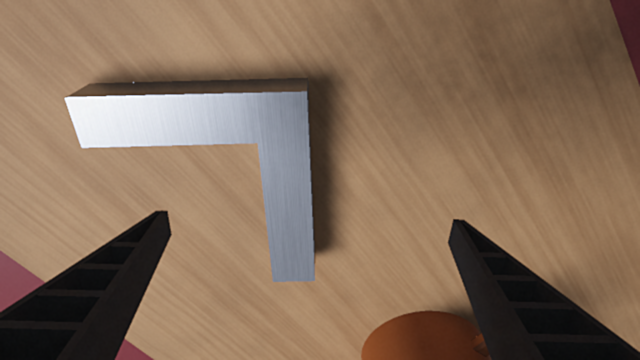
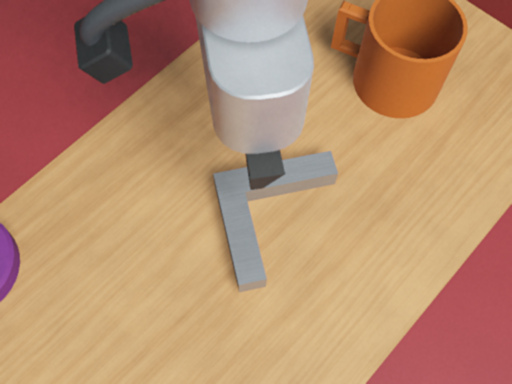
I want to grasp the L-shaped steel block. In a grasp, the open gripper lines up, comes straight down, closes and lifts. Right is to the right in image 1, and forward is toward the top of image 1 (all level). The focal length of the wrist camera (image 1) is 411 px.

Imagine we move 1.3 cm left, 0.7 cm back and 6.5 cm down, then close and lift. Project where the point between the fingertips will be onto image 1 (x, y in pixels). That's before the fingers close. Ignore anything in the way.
[286, 160]

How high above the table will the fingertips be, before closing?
1.4 cm

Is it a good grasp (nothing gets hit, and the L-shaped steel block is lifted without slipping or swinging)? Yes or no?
Yes

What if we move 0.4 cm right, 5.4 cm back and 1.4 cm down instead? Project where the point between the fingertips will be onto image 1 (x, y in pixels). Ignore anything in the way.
[323, 310]

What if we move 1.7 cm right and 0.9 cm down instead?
[357, 212]

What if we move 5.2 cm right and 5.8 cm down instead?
[425, 152]

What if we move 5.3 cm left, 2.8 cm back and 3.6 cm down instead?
[195, 230]

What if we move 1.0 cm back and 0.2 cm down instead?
[311, 248]

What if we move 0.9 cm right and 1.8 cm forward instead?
[338, 179]

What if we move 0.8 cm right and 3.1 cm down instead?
[332, 182]

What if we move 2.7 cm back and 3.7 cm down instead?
[313, 227]
